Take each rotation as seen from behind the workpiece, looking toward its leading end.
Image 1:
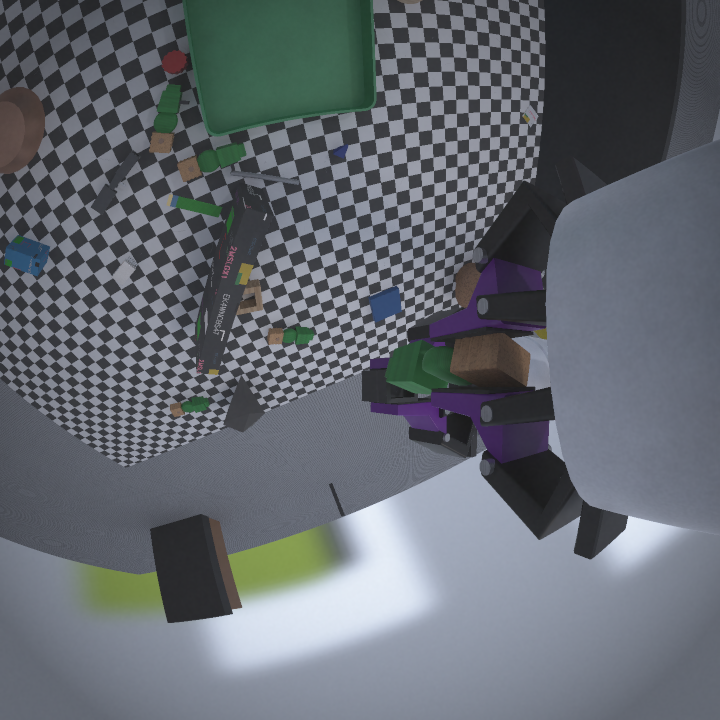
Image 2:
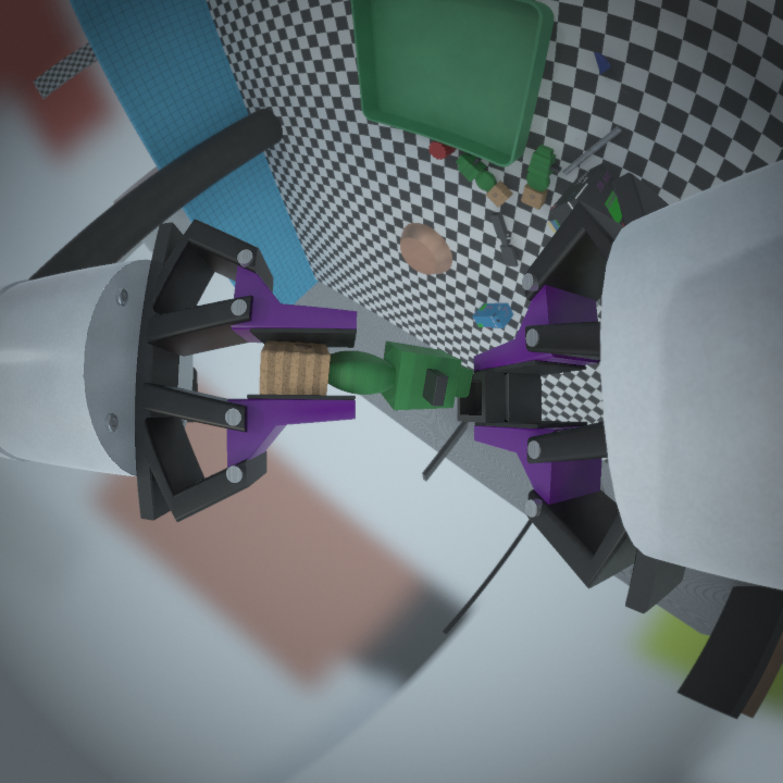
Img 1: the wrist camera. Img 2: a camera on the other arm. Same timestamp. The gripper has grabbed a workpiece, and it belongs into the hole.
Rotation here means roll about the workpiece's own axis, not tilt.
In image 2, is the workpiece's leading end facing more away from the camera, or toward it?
away
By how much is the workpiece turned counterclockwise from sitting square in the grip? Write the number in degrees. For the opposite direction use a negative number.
-20.2
